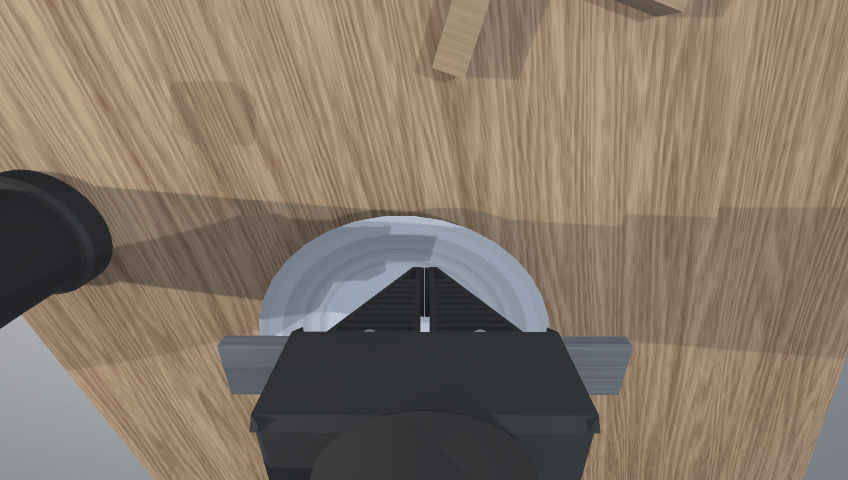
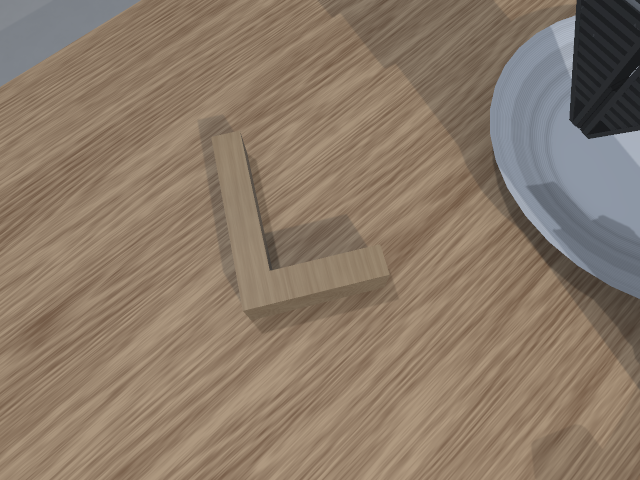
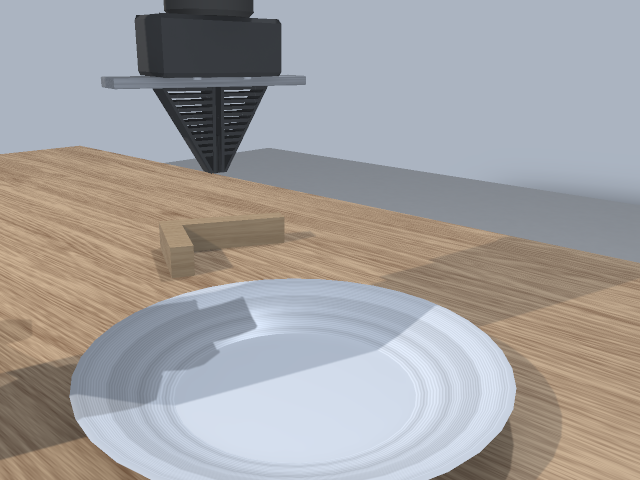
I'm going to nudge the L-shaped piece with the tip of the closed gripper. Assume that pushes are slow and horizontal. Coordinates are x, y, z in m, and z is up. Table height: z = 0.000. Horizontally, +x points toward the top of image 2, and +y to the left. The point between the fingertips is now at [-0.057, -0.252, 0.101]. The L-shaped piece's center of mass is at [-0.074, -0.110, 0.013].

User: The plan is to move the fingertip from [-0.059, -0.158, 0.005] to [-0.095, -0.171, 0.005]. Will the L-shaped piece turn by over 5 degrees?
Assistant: Yes.
